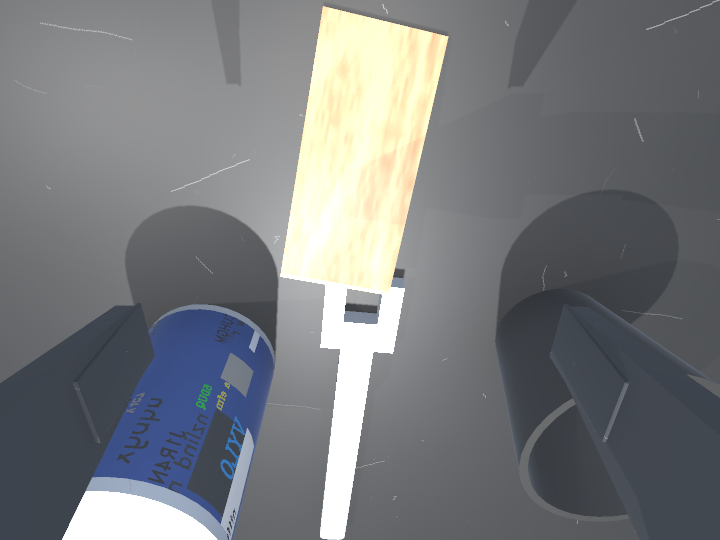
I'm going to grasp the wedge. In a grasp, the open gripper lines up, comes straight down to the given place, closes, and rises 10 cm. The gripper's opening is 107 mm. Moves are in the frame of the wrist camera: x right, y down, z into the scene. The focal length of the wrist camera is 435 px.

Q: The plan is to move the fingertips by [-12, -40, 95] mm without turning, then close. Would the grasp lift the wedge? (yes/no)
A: yes
